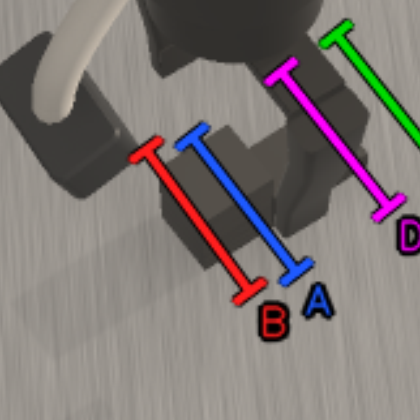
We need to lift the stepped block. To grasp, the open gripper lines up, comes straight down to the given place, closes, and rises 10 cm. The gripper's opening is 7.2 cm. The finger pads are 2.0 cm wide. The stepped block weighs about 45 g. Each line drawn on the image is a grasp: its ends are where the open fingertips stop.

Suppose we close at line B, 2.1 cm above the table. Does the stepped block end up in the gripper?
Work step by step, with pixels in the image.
Open fingertips: (146, 149) and (249, 291)
Way in: clear.
The fingers overlap it by 1.8 cm from their tips.
Width at the pads: 2.9 cm
Once gripped, the pads press on it head-on.
Weight: about 45 g
Center of mass: (239, 188), 2.2 cm horizontally from the middle of where it's gripped
The pads can hold that.
Answer: Yes.
